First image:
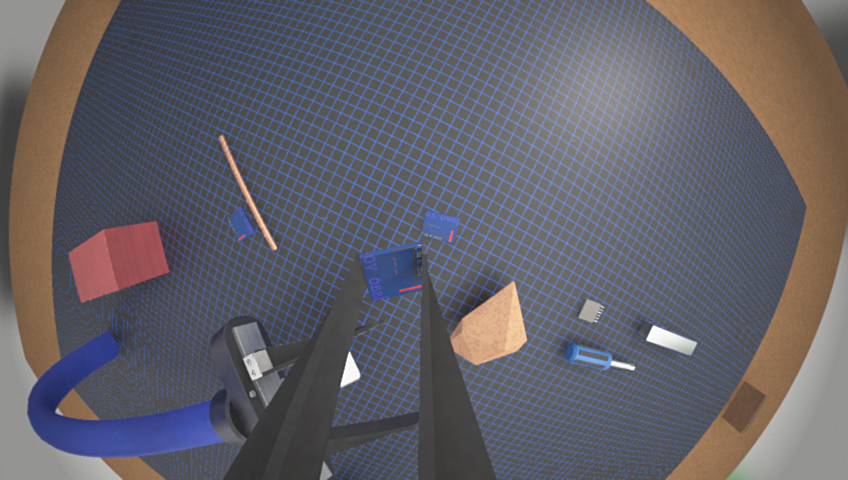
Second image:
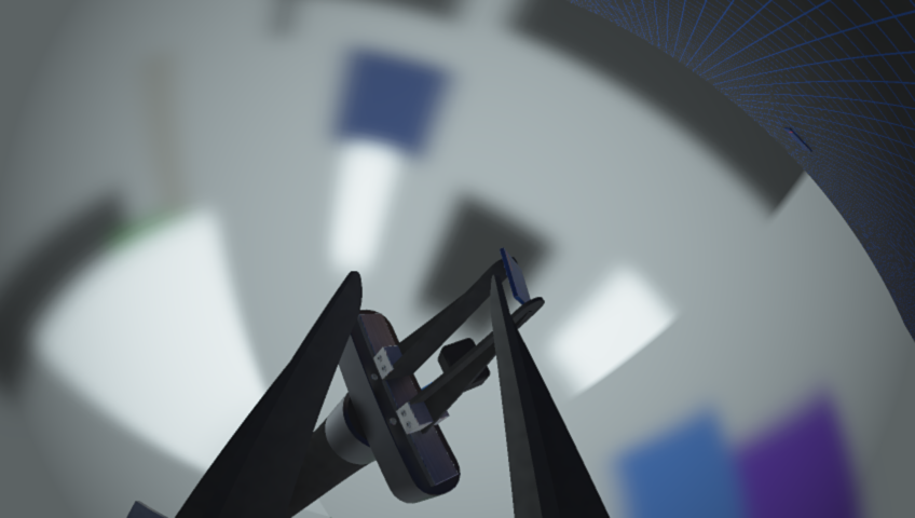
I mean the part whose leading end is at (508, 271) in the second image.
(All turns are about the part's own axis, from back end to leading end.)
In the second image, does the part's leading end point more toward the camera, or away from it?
Toward

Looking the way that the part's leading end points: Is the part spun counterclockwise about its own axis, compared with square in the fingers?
Yes
